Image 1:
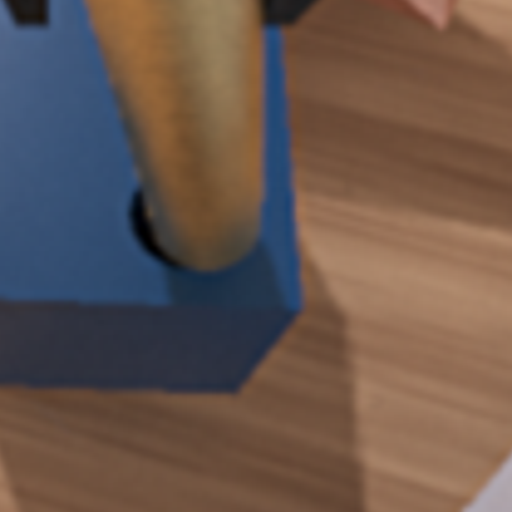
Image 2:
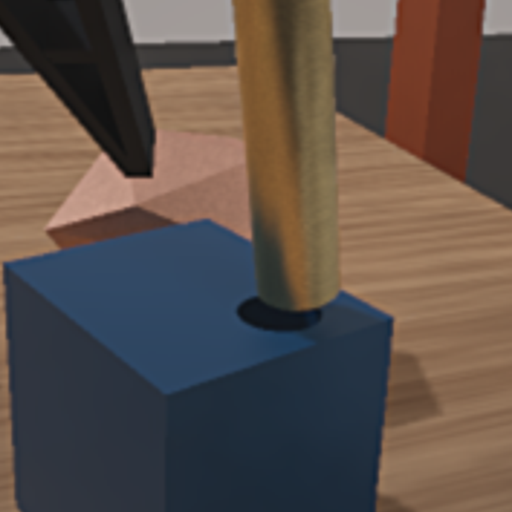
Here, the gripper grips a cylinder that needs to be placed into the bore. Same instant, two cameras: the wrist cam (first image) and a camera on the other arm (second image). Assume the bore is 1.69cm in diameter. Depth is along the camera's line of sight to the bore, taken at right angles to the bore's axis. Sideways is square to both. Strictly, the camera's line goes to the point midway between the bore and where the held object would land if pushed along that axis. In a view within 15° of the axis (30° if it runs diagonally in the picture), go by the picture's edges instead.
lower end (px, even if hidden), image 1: (206, 218)
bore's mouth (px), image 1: (183, 216)
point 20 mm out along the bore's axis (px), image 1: (200, 166)
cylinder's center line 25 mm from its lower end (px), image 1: (198, 163)
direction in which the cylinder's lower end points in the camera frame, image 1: [0.18, 0.41, 0.89]
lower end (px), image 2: (298, 291)
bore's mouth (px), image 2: (279, 312)
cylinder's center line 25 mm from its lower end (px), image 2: (292, 177)
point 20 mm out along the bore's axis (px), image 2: (284, 216)
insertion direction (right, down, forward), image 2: [-0.05, 0.94, 0.34]
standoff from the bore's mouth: 5 mm
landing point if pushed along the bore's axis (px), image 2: (297, 312)
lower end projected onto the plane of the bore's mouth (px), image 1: (202, 229)
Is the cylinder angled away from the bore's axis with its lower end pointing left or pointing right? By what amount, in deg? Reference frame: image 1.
8° right
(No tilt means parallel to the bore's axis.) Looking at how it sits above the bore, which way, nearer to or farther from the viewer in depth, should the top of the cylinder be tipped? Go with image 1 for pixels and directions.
Away from the viewer
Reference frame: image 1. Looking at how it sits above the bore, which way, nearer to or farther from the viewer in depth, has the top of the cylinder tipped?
Toward the viewer
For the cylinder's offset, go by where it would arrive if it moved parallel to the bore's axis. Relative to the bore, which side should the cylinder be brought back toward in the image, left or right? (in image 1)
Left
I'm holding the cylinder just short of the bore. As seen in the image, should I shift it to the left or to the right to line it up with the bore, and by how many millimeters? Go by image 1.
To the left, 3 mm
